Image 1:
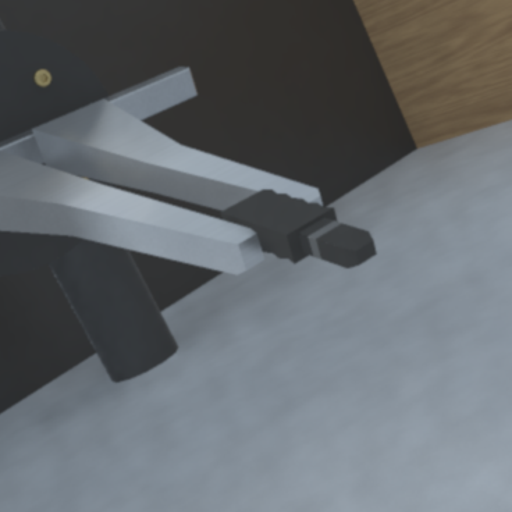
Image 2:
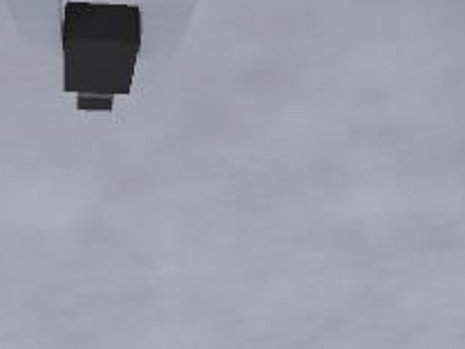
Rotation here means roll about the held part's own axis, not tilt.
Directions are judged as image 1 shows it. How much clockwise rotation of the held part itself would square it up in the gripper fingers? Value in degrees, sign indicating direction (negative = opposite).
0.4

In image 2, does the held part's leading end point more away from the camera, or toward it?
Away
